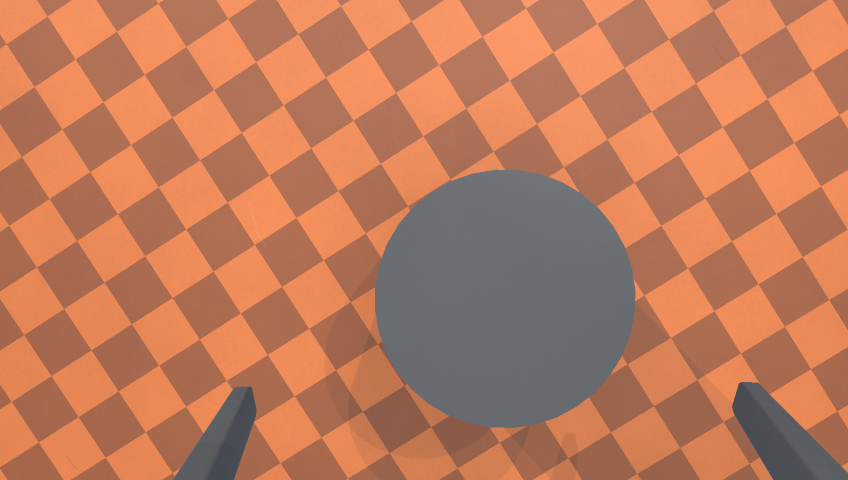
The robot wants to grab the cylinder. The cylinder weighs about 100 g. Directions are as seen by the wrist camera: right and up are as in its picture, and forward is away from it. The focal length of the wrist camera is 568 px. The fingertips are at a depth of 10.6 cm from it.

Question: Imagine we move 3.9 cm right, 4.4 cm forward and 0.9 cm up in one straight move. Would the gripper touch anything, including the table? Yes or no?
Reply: Yes

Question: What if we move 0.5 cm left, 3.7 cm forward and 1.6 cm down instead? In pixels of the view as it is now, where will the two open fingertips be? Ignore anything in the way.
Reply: (278, 422) and (634, 420)

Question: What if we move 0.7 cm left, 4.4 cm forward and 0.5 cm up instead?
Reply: (278, 333) and (617, 330)
